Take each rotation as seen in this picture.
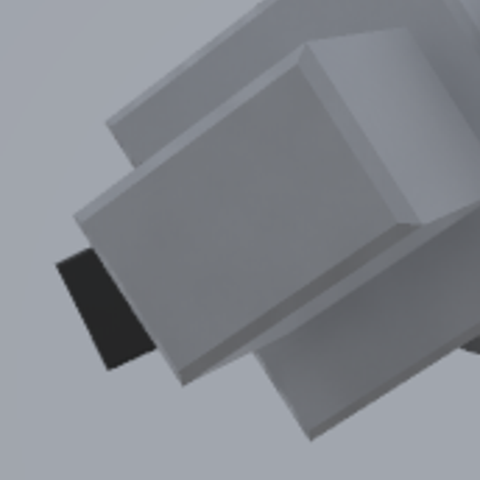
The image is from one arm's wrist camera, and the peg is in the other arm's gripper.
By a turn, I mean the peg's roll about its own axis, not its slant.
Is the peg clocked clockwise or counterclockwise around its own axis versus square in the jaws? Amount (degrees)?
Counterclockwise, 8.6°
